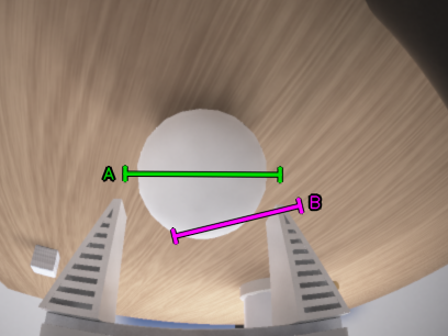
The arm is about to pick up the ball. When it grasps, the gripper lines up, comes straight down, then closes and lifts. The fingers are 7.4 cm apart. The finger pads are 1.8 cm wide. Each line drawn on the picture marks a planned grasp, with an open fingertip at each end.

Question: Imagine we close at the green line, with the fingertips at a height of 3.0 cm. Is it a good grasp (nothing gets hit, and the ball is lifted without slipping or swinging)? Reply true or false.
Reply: true
